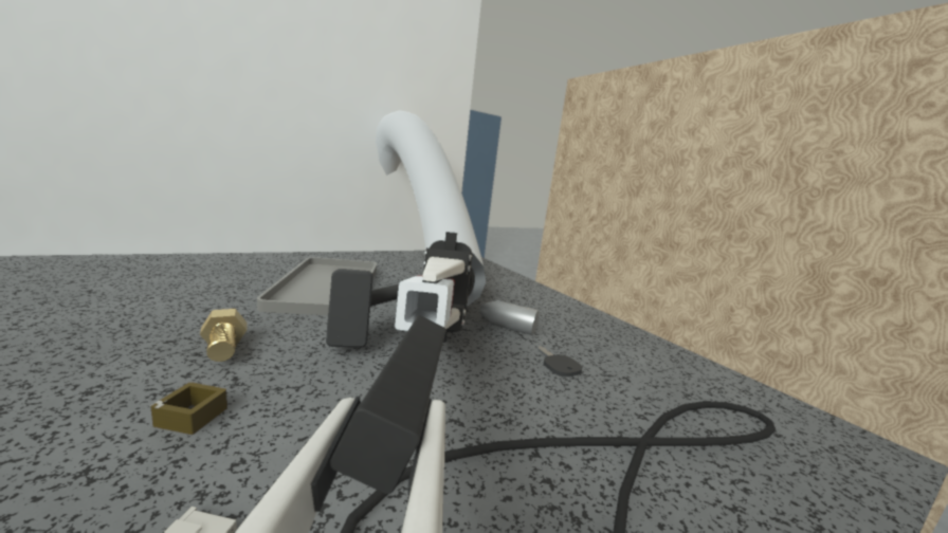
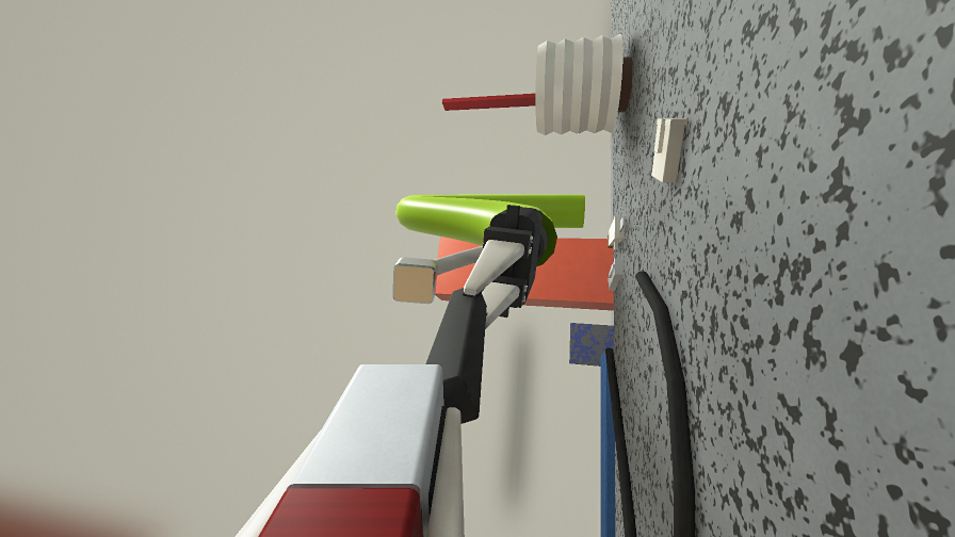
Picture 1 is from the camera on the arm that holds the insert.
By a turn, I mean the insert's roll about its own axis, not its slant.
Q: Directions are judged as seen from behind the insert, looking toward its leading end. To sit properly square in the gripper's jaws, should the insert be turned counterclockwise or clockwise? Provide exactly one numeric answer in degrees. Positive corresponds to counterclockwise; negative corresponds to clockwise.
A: 25.8
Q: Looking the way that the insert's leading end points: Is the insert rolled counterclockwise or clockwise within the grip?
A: clockwise
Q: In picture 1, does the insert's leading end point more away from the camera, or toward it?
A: away
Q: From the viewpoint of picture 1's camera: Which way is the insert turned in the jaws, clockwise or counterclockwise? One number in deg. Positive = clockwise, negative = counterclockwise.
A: 25.8
